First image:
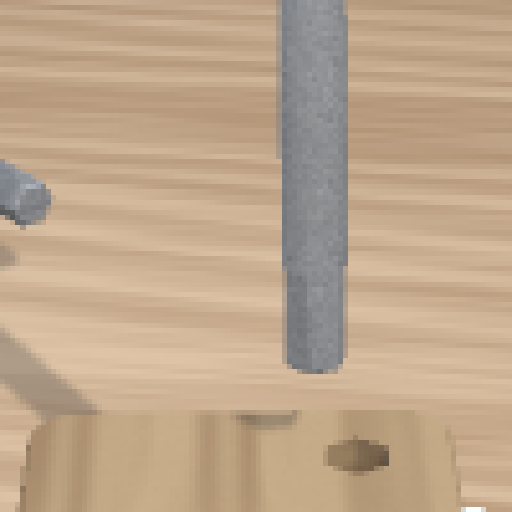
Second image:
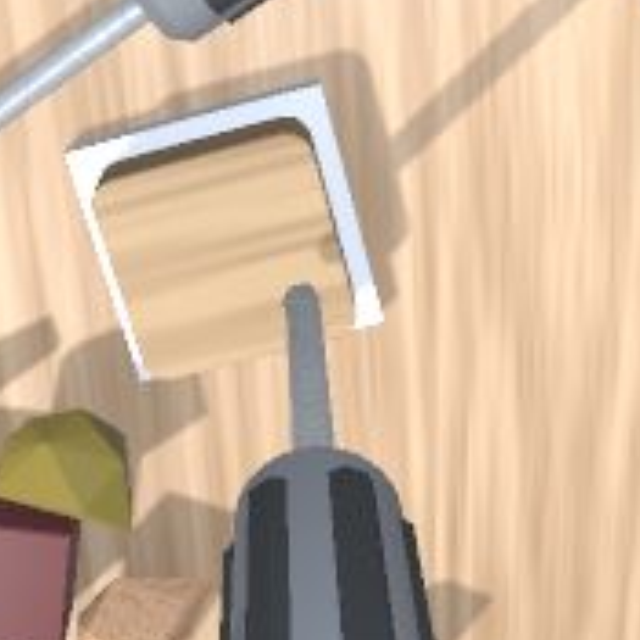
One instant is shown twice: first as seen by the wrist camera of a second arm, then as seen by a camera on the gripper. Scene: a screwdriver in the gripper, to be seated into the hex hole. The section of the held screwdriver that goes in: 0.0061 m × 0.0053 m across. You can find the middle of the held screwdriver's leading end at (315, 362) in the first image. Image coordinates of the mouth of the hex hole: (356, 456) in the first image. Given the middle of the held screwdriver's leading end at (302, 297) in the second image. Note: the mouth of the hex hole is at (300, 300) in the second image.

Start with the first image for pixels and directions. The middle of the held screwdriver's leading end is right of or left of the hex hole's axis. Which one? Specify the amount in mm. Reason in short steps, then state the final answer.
Tip at (315, 362), hex hole at (356, 456)
Gap along the axis ≈ 9.3 mm
Pushed straight in, it lands at (315, 451)
Its miss has a component of 41.2 px left
Scale that way ≈ 10.64 px/mm
Offset = 41.2 / 10.64 = 3.9 mm
Answer: Left, 3.9 mm
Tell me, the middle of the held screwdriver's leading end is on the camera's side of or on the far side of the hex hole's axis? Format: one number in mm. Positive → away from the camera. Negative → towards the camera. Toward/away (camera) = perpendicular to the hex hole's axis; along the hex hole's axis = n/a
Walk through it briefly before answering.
The first image: tip at (315, 362), hex hole at (356, 456)
The second image: tip at (302, 297), hex hole at (300, 300)
Let g be the gap along the axis, d the offset away from the first image's camera, and s the offset to the right in the first image
s ≈ -3.9 mm
In the first image it looks 8.6 mm out along the axis: 0.87 g + 0.48 d = 8.6
In the second image it looks 0.3 mm across the axis (right is positive): 0.99 d + 0.15 s = 0.3
Solving: g = 9.4 mm, d = 0.9 mm
Answer: +0.9
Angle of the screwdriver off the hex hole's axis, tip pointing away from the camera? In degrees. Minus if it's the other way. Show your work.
Tip at (315, 362)
30 mm back along its center line: (313, 61)
If it were straight, that would be at (313, 61)
The difference has a component of 0.0 px away from the camera
At about 4.01 px/mm, that's 0.0 / 4.01 = 0.0 mm
Its back end leans asin(0.0 / 30) = 0° that way
Answer: 0
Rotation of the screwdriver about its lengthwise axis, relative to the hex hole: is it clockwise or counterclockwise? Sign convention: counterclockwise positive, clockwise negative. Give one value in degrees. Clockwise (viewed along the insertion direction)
-13
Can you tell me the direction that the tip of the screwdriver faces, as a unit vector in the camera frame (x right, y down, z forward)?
[0.02, 0.95, 0.32]
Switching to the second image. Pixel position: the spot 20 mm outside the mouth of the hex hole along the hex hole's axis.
(303, 340)
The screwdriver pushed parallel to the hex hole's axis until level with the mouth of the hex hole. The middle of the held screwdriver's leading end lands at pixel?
(301, 279)
